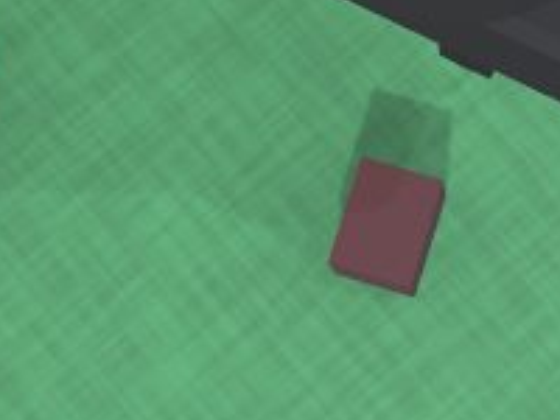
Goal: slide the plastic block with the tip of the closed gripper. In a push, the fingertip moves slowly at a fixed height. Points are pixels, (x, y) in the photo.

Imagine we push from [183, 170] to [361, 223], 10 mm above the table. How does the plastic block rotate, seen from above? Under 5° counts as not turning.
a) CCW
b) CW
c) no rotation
c
